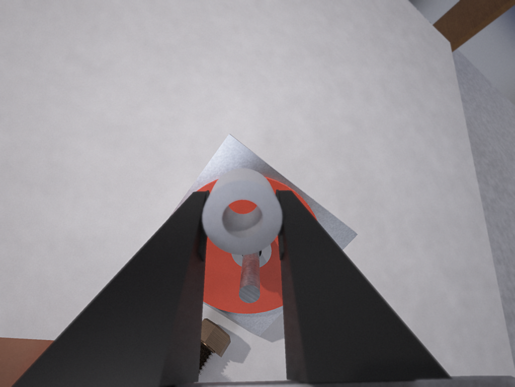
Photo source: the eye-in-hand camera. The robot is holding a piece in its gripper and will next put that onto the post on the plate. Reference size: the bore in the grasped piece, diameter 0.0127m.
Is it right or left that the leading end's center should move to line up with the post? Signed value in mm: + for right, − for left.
6.2
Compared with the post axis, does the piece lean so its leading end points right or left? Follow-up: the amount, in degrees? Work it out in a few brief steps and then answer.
Leading end at (242, 198)
20 mm back along its center line: (242, 217)
If it were straight, that would be at (239, 217)
The difference has a component of 3.4 px right
At about 3.15 px/mm, that's 3.4 / 3.15 = 1.1 mm
Its back end leans asin(1.1 / 20) = 3° that way, so its leading end points left
Answer: 3° left
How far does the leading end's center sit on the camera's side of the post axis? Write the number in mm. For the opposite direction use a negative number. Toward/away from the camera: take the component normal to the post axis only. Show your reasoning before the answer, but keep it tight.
Leading end at (242, 198), post at (249, 294)
Gap along the axis ≈ 1.7 mm
Pushed straight on, it lands at (243, 197)
Its miss has a component of 95.3 px towards the camera
Scale that way ≈ 2.09 px/mm
Offset = 95.3 / 2.09 = 45.6 mm
Answer: 45.6
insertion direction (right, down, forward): [0.00, -0.27, 0.96]
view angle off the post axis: 39°
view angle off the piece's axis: 17°
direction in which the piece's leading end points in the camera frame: [-0.06, -0.27, 0.96]
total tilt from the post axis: 3°
